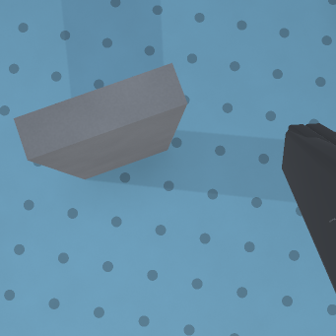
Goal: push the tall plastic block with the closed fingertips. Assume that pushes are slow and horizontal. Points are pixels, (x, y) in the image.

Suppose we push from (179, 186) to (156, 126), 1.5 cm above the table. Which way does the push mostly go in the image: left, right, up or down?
up

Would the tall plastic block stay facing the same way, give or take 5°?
No
